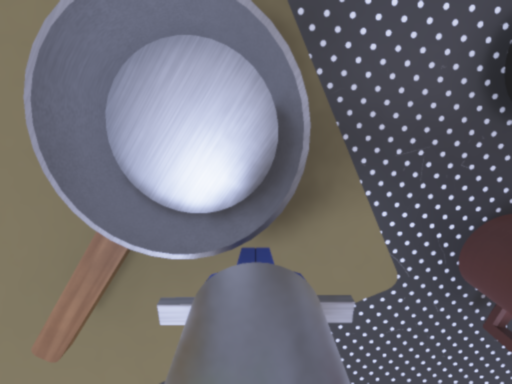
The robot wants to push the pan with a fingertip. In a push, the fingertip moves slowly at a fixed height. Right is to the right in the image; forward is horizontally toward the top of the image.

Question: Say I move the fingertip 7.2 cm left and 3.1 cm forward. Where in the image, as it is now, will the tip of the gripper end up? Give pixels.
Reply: (145, 216)

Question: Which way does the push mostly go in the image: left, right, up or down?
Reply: left

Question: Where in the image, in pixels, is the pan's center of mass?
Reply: (181, 144)

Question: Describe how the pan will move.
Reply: It slides, and turns clockwise by about 35° (seen from above).

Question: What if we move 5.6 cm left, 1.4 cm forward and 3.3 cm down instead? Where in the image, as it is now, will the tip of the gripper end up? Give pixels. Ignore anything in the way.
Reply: (186, 219)

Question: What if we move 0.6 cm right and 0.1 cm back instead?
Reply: (263, 258)

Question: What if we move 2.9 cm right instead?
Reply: (297, 256)

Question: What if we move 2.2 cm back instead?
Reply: (255, 283)
